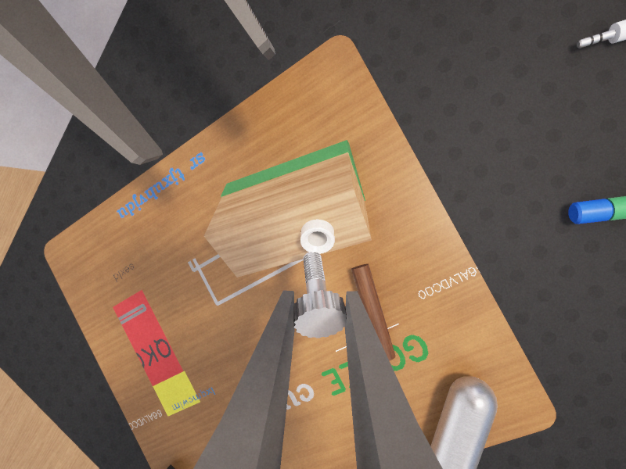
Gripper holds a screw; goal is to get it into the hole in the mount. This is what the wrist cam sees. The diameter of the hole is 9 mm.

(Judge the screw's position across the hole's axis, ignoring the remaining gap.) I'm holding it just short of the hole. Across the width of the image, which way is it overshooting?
To the left.
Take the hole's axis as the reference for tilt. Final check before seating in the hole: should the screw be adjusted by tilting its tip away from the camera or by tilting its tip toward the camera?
It should be adjusted by tilting its tip 2° away from the camera.
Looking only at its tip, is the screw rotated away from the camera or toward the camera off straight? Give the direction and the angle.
Toward the camera, 2°
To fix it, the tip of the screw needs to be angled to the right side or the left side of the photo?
It needs to be angled to the right side.
